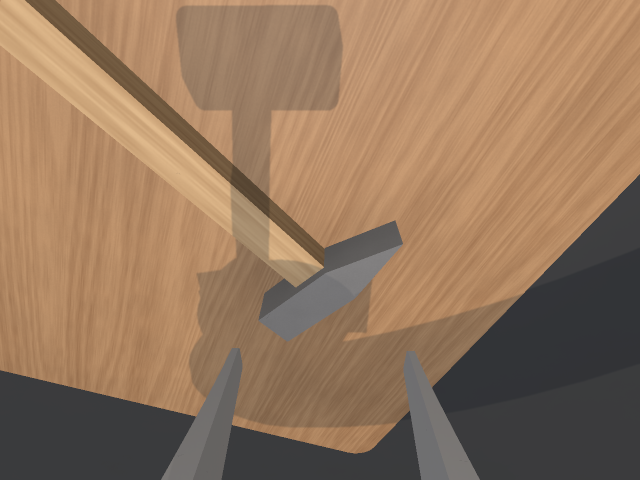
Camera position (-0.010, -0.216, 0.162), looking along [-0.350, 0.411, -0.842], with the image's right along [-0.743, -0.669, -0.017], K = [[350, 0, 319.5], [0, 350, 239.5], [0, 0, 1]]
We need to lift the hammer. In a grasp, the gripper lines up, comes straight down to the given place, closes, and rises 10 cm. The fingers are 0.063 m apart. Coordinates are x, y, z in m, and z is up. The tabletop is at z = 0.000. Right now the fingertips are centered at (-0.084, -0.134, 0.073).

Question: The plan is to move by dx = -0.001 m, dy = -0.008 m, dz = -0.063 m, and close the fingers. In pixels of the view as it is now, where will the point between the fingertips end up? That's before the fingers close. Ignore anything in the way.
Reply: (335, 253)

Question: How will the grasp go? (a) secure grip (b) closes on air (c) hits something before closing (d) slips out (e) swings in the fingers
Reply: c
